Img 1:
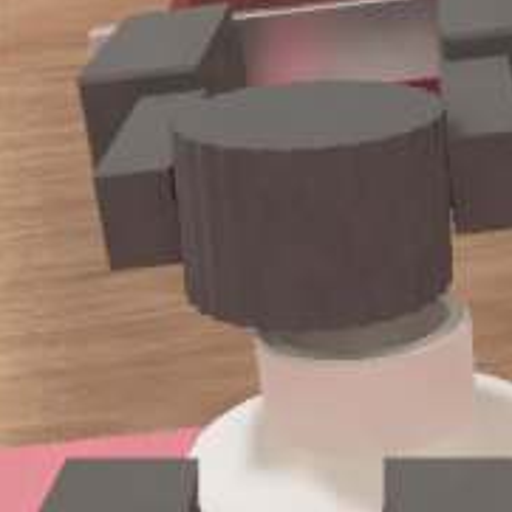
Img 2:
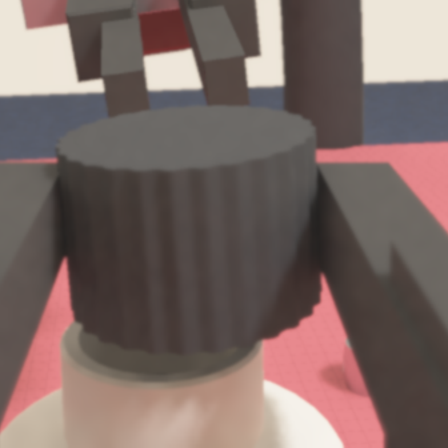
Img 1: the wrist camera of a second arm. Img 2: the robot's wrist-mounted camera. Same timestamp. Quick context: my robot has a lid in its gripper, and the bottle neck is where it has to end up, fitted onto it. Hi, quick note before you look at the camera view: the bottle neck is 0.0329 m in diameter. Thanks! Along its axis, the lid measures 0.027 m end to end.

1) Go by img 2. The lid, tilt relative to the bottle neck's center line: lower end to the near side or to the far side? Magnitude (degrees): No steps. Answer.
0°

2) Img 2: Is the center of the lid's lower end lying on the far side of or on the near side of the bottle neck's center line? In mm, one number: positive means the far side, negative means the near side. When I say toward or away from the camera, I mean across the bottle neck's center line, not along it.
0.0

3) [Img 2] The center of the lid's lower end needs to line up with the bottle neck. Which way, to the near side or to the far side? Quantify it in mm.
0.0 mm

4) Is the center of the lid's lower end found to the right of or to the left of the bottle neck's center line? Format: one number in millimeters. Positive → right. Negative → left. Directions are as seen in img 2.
+5.8

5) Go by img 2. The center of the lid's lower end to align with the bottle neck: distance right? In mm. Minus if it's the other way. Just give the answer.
-5.8

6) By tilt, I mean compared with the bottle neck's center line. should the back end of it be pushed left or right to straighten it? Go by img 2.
right

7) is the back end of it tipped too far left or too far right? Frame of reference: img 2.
left
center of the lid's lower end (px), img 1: [318, 282]
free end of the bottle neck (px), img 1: [361, 318]
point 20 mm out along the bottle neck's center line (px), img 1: [347, 194]
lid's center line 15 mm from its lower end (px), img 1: [312, 187]
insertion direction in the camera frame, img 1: [0.11, 0.93, 0.34]
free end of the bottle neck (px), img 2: [161, 332]
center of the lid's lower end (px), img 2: [196, 293]
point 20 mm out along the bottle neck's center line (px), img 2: [158, 214]
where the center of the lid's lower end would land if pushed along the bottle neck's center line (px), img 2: [197, 331]
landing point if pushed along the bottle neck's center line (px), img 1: [323, 322]

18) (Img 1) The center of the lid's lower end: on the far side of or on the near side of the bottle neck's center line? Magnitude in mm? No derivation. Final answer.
0.3 mm to the far side

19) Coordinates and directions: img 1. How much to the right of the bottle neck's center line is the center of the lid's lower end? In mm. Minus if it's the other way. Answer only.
-5.8

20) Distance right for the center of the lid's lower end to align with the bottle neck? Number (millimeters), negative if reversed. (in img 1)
+5.8
